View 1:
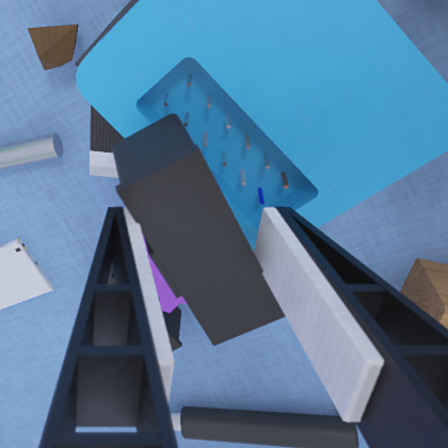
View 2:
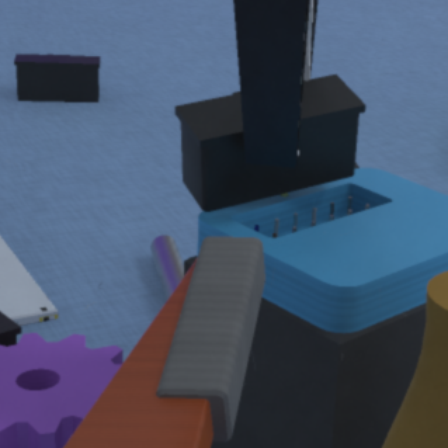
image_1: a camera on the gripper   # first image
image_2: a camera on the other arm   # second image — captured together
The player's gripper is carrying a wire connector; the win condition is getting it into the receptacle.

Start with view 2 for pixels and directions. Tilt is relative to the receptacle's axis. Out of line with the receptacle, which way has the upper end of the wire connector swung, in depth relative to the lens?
Toward the lens
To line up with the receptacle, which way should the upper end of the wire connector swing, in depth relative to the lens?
Away from the lens
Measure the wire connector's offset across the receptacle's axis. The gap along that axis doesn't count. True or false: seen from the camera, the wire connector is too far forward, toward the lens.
False
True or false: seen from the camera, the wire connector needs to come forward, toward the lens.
True
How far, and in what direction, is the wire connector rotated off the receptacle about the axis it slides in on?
16.7 degrees clockwise
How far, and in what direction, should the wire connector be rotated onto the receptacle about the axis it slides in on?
16.7 degrees counterclockwise
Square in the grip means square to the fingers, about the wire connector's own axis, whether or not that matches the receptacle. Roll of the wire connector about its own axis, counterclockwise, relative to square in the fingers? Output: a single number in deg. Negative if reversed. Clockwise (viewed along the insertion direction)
31.2
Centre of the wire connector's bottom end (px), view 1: [183, 202]
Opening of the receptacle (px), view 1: [226, 148]
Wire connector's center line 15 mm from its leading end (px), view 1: [200, 242]
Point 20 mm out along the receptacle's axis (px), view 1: [227, 195]
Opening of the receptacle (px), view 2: [314, 208]
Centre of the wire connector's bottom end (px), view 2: [269, 178]
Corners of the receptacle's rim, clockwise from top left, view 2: [227, 217], [350, 182], [395, 200], [272, 239]
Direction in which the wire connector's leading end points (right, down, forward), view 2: [-0.09, 0.79, 0.61]
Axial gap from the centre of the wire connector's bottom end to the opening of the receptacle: 4 mm
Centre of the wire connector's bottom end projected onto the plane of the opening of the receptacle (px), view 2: [269, 194]
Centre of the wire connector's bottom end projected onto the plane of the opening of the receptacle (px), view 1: [184, 193]
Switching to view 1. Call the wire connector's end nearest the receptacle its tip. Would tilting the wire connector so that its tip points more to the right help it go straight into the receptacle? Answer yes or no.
yes
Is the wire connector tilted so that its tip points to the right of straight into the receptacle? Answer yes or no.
no
